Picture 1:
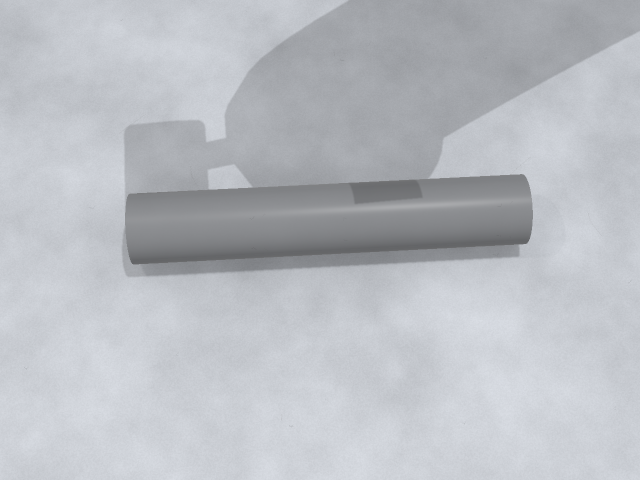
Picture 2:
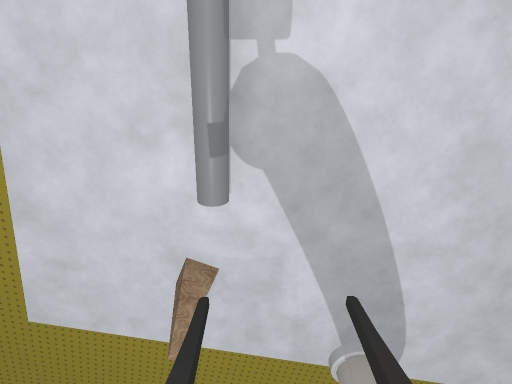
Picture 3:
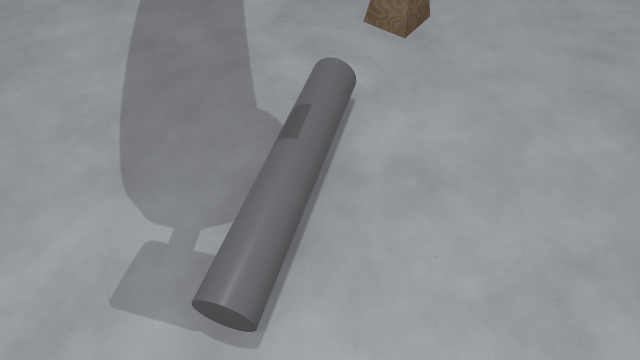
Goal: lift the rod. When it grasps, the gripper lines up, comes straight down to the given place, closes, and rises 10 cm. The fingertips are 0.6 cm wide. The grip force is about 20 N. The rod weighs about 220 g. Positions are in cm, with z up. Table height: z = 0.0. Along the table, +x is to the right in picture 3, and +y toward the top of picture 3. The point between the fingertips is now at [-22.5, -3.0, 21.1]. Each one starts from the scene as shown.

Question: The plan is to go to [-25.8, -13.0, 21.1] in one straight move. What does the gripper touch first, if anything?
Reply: Nothing

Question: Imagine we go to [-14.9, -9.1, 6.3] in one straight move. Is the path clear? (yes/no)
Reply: yes

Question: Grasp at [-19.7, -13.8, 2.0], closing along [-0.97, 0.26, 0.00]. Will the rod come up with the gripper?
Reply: Yes

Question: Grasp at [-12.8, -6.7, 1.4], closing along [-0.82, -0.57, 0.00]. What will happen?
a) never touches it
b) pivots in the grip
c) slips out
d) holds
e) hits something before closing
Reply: a

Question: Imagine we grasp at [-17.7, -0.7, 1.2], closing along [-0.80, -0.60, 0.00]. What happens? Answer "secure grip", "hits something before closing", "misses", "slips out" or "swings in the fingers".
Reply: slips out

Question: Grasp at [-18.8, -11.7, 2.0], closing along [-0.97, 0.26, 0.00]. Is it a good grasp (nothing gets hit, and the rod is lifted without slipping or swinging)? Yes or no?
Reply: Yes
